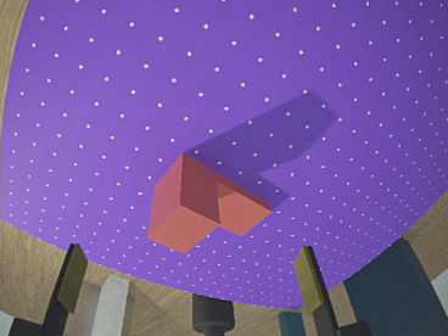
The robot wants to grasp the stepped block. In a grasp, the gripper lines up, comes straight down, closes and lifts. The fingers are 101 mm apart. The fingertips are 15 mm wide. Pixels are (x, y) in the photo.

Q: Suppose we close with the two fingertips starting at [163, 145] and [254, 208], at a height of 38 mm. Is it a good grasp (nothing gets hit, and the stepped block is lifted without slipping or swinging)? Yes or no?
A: No
